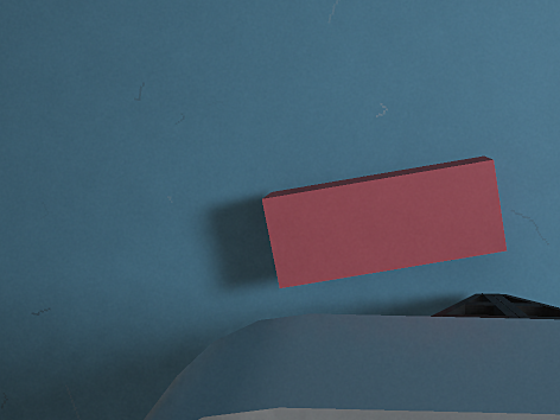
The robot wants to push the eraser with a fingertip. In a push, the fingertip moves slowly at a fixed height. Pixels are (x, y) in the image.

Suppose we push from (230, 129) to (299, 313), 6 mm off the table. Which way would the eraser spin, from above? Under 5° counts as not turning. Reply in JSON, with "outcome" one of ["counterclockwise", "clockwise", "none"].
{"outcome": "counterclockwise"}
